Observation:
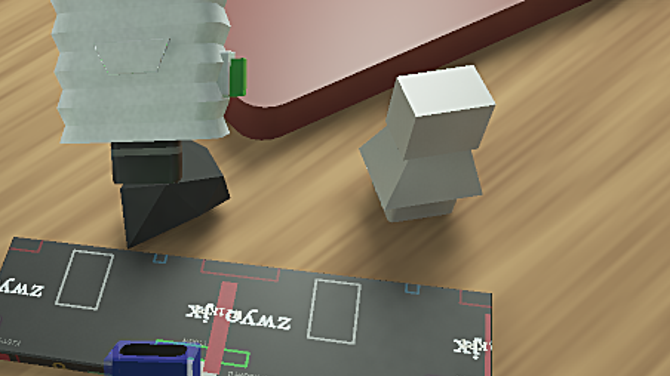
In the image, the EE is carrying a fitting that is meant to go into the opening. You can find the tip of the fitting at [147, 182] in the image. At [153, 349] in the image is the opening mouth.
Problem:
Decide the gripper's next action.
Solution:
It's lined up and straight, so guide it straight in.

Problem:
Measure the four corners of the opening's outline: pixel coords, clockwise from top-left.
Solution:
[125, 343], [189, 344], [183, 357], [116, 355]

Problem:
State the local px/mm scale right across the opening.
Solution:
6.0

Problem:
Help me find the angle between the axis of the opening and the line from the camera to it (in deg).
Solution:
72°

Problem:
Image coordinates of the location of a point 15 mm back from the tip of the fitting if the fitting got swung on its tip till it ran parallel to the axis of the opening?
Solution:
[144, 72]

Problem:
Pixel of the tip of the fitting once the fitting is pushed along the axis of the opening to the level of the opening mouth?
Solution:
[153, 349]

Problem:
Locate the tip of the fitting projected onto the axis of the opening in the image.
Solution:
[147, 182]
